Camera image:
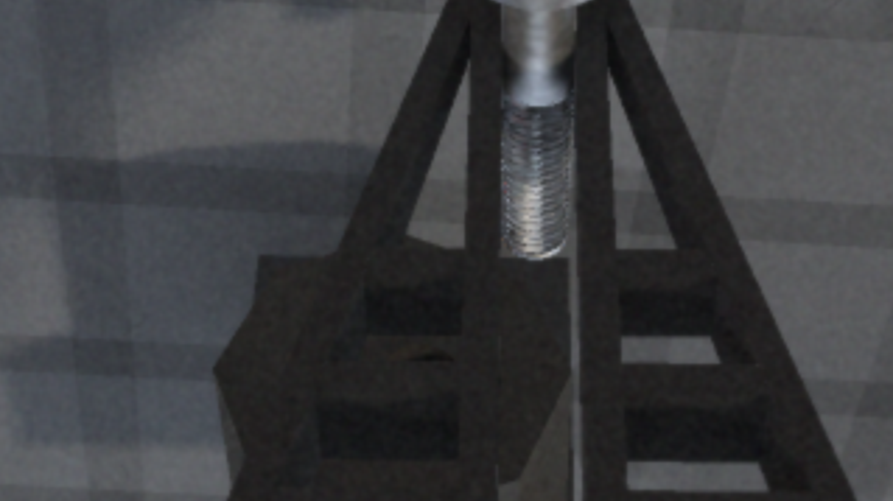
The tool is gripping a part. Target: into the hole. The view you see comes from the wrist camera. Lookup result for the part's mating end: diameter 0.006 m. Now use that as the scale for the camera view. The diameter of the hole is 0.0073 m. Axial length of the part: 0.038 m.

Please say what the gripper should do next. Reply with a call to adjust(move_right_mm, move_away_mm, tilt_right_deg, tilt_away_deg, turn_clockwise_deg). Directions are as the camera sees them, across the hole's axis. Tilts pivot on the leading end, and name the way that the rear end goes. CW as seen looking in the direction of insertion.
adjust(-10.5, 3.2, 0, 0, 0)
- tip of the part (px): (534, 234)
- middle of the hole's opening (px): (419, 374)
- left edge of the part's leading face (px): (500, 234)
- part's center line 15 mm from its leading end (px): (536, 113)
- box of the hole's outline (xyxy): [381, 344, 457, 406]
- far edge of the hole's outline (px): (420, 344)
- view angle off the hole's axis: 36.7 deg
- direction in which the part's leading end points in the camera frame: [0.00, 0.72, 0.70]
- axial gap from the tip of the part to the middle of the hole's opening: 24 mm
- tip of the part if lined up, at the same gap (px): (412, 208)
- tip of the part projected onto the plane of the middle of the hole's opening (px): (530, 400)
